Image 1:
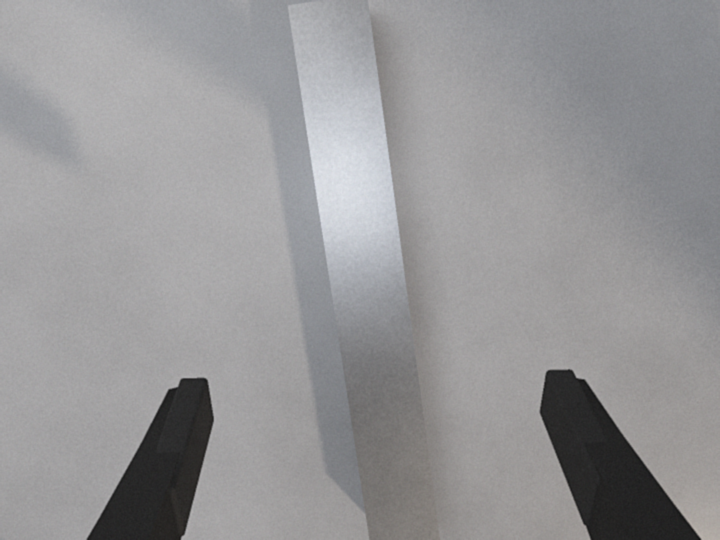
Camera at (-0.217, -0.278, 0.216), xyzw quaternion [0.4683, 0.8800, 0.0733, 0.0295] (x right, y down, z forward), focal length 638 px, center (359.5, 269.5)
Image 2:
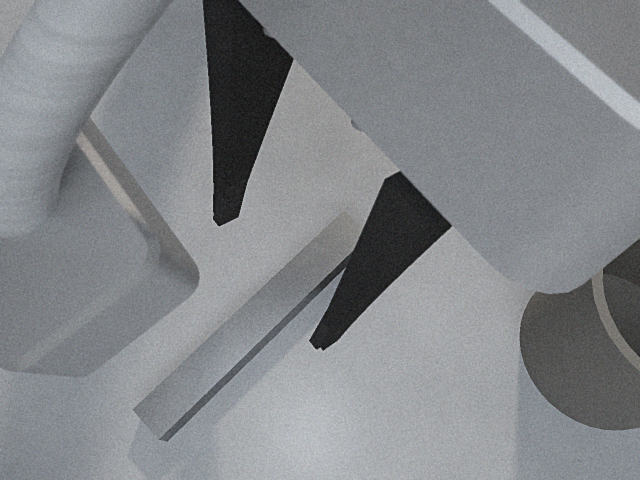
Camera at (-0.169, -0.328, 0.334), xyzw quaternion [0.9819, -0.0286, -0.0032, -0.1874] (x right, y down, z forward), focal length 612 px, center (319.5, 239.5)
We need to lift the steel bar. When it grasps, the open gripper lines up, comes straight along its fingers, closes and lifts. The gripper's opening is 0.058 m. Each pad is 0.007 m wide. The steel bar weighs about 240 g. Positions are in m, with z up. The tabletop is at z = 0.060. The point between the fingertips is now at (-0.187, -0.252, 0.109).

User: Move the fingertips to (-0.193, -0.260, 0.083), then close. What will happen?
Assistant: The fingers miss it, and close on air.

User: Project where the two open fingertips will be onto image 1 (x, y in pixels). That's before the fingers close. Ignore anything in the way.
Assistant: (221, 314) and (493, 308)

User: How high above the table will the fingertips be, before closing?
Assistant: 0.023 m

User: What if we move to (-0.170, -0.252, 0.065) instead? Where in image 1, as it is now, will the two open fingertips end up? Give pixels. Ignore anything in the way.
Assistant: (213, 389) and (448, 384)

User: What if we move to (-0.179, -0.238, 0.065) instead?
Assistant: (281, 390) and (515, 385)

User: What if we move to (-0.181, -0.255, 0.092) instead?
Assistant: (199, 387) and (486, 381)

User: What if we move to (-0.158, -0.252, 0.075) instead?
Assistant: (175, 449) and (424, 442)

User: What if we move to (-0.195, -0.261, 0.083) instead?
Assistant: (221, 306) and (494, 301)

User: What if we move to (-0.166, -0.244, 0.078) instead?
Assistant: (219, 442) and (473, 436)
